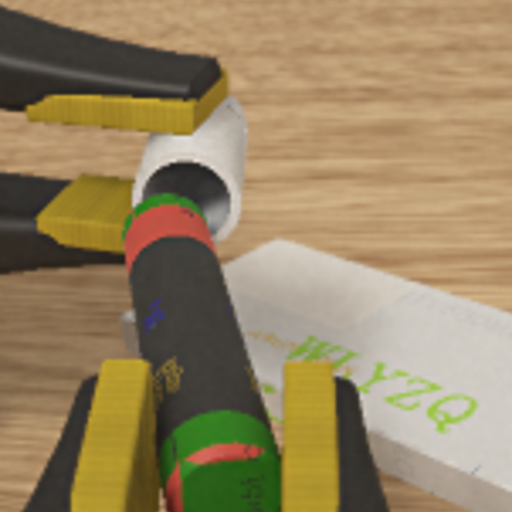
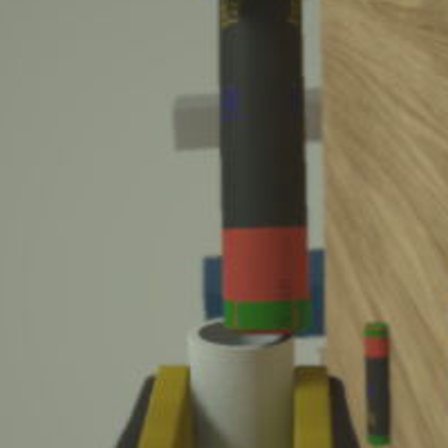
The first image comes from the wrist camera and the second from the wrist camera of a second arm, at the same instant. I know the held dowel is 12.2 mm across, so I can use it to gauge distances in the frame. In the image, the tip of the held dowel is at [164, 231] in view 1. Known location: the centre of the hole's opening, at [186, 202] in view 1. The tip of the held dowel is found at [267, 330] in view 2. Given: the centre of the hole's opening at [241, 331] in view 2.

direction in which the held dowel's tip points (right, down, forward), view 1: [-0.20, -0.43, 0.88]
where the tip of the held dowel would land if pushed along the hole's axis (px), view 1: [165, 227]

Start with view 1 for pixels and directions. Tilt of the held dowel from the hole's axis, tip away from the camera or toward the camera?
away
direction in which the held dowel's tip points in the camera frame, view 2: [0.02, 1.00, 0.06]
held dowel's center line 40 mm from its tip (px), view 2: [260, 52]
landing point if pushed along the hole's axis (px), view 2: [267, 338]

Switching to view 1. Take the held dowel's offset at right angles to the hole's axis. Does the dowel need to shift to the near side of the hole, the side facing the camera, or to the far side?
near

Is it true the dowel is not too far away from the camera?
No
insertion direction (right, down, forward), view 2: [0.00, 0.97, 0.25]
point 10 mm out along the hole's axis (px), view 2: [240, 265]

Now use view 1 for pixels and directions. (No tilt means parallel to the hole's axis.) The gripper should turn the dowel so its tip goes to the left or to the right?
So the tip goes to the right.

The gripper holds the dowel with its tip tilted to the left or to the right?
The tip is tilted to the left.
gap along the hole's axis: 1.2 mm
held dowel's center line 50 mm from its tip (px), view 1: [212, 432]
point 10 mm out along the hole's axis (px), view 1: [180, 234]
